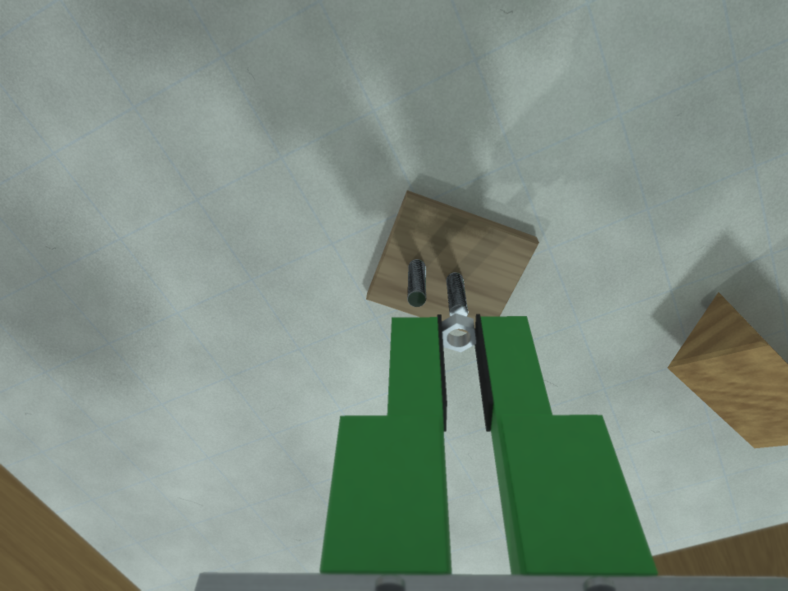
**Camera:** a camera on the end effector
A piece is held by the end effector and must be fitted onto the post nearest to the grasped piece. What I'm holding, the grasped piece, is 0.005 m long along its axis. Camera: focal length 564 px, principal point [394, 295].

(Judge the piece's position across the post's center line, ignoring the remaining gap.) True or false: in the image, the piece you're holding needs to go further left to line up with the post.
False

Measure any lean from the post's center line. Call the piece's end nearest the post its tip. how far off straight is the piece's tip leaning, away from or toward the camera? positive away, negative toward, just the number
-6°

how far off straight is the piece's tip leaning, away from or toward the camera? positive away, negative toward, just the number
-6°

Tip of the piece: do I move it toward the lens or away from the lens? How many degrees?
Away from the lens, 6°
